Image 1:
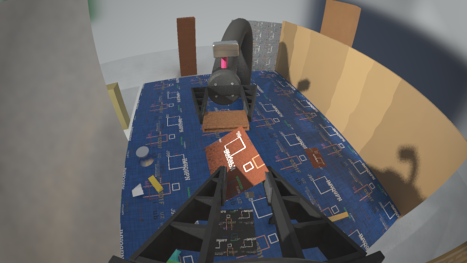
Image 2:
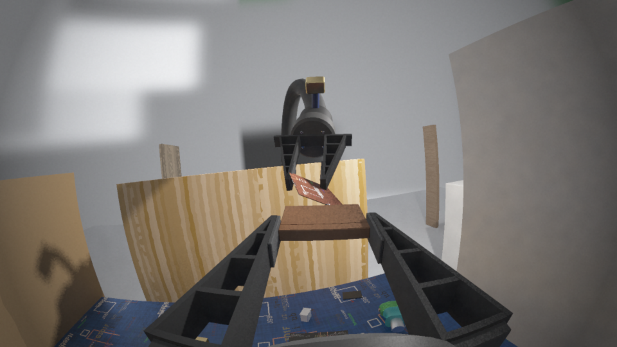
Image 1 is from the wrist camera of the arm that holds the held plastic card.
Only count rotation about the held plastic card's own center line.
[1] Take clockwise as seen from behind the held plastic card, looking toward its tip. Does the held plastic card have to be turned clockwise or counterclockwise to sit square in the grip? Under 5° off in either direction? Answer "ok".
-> Clockwise
